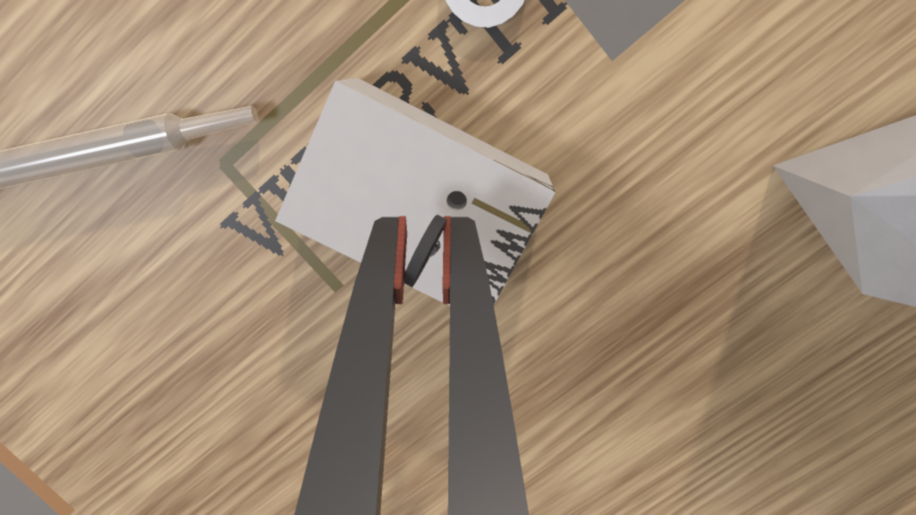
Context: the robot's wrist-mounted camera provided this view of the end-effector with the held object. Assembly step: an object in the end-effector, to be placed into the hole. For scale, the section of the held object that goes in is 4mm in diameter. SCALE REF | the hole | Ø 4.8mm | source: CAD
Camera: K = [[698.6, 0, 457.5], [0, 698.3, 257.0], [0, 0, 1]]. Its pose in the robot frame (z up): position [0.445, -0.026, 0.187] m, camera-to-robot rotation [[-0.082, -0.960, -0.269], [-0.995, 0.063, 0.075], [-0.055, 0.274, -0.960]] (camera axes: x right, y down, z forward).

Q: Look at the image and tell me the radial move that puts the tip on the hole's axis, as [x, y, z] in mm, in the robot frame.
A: [7.5, -5.6, 0.0]
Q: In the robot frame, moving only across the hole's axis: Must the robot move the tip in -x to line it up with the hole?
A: No
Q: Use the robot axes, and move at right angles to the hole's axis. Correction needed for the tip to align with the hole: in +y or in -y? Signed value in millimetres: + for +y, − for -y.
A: -6
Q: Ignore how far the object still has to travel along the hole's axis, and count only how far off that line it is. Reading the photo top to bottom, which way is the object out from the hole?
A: Toward the bottom
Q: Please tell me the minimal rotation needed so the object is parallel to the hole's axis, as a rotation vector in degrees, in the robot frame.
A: [0, -10, 0]
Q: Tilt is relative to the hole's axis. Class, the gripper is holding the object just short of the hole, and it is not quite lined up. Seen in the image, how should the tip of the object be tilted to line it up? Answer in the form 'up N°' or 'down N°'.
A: up 10.4°
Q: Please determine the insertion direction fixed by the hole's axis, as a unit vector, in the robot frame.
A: [0.00, 0.00, -1.00]
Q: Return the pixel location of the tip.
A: [431, 245]
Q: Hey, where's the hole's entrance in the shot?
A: [456, 200]
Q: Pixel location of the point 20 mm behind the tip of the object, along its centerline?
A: [421, 253]
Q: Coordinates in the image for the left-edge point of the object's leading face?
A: [423, 244]
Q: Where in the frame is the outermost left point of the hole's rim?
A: [446, 200]
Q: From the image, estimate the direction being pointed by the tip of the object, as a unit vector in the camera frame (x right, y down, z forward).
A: [0.06, -0.09, 0.99]
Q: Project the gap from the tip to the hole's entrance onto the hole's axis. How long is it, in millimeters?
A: Hard to tell when looking along the axis: about 0 to 14 mm. A side view would help.
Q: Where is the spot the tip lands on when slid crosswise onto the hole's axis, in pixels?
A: [453, 210]
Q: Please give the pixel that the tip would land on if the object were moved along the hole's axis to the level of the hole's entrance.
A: [436, 233]
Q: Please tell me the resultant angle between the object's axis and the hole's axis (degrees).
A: 10.4°
